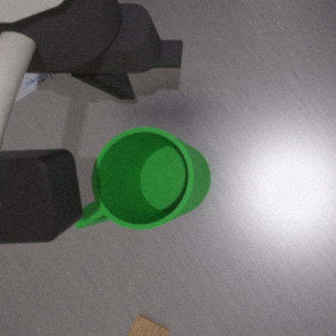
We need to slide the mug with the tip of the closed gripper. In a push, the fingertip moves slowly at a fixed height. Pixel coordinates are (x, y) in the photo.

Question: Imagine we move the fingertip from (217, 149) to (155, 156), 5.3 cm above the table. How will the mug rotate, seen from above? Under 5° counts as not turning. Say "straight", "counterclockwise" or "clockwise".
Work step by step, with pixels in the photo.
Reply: In the photo, it goes mostly left.
The center of mass is at (156, 181). Projected to the push's height, it's at (150, 181).
The push's line passes above the center of mass.
Pushing left, above the center of mass, turns it counterclockwise.
Answer: counterclockwise
